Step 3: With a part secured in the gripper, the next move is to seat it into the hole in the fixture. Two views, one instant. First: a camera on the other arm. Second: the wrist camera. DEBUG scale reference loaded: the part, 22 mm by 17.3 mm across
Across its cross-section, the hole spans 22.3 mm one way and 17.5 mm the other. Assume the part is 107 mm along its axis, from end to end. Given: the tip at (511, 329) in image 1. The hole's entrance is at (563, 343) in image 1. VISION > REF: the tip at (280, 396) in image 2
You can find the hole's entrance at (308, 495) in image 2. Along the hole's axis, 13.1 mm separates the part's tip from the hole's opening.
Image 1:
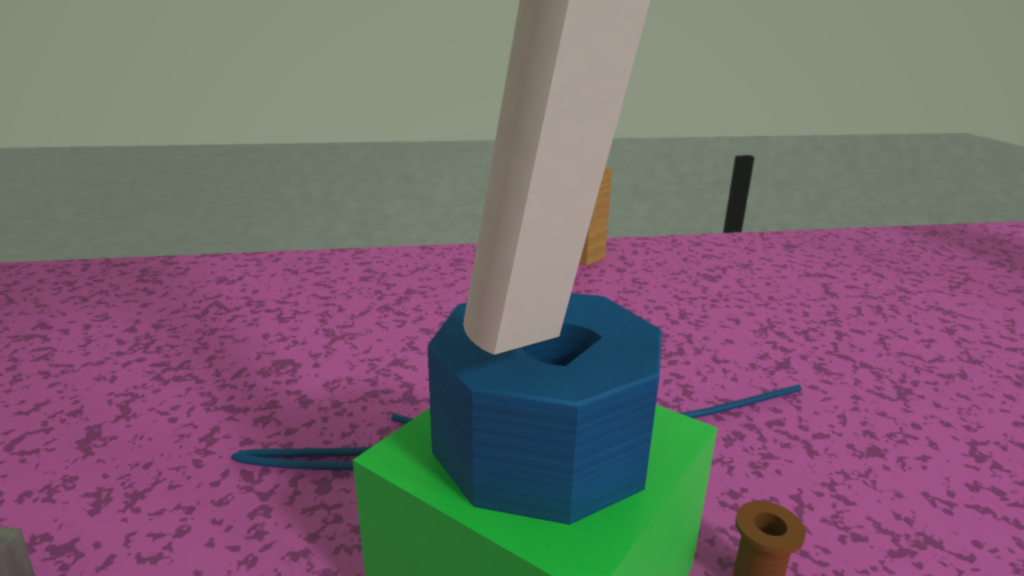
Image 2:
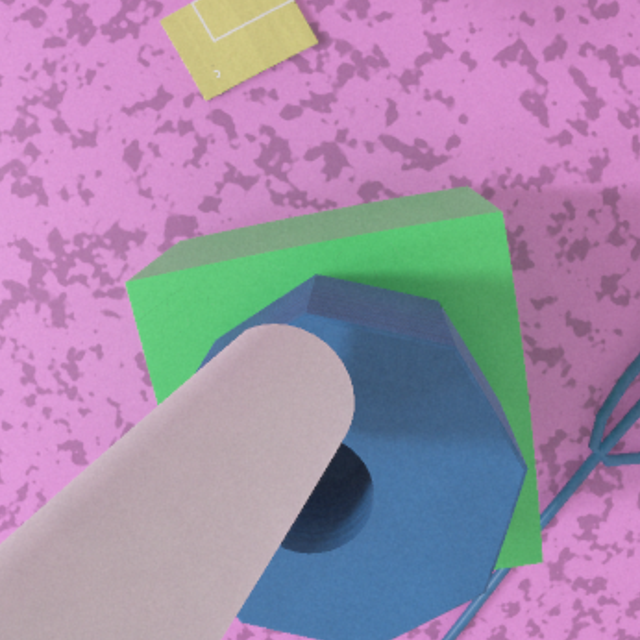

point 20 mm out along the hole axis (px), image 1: (567, 272)
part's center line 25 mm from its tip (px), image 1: (533, 231)
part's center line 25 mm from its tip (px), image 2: (222, 465)
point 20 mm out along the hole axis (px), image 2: (299, 550)
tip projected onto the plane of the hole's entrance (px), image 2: (288, 371)
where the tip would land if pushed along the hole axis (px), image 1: (510, 378)
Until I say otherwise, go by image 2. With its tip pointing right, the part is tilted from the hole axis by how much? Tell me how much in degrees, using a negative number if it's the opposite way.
+11
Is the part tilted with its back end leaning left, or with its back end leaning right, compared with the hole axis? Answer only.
left
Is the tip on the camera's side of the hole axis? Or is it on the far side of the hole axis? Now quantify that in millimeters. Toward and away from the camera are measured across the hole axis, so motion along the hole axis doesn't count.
20.6 mm to the camera's side
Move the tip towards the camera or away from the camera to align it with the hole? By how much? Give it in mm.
20.6 mm away
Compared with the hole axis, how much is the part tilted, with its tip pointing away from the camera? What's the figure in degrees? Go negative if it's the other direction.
-4
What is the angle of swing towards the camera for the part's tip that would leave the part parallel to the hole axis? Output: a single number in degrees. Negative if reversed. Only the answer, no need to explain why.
-4
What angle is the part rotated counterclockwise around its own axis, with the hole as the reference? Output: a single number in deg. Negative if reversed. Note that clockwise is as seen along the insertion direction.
-18
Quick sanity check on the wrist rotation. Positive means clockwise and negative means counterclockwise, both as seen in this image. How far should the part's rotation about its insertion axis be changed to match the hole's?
-18°
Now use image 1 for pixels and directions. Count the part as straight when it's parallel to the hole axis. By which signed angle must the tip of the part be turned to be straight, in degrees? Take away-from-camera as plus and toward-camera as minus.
-6°
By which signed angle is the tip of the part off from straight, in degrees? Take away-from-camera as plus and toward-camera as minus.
+6°
